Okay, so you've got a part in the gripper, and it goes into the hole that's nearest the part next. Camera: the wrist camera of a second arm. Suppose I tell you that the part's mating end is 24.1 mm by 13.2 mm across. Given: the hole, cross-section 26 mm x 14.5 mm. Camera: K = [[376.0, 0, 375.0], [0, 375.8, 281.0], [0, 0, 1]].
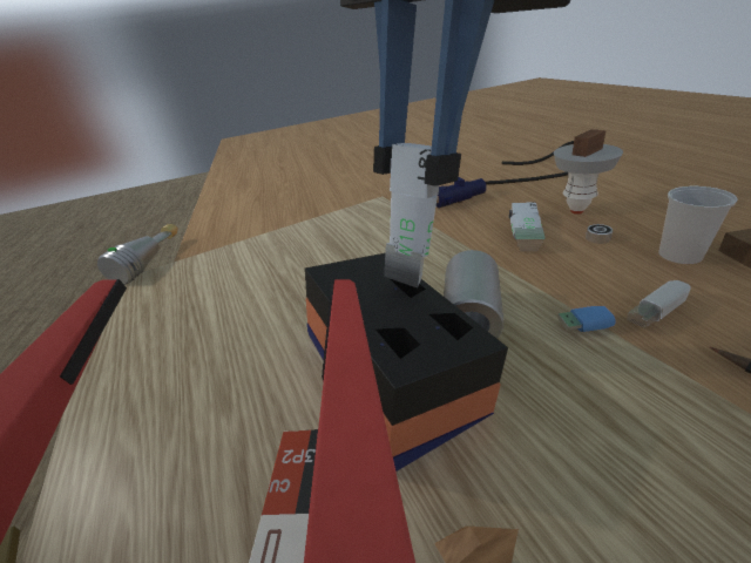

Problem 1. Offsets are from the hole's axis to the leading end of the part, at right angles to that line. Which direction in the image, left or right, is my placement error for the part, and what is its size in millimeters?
Left, 2.4 mm
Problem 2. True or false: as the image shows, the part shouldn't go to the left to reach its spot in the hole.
True
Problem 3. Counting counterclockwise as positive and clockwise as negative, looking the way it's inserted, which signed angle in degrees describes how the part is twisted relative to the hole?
27°
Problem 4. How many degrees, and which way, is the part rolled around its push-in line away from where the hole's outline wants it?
27° counterclockwise.
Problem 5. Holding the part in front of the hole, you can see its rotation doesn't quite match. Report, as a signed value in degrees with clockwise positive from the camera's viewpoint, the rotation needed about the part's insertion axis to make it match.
+27 degrees
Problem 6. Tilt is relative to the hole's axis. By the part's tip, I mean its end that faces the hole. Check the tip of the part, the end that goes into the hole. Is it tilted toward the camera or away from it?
Toward the camera
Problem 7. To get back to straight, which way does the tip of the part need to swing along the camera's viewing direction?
Away from the camera
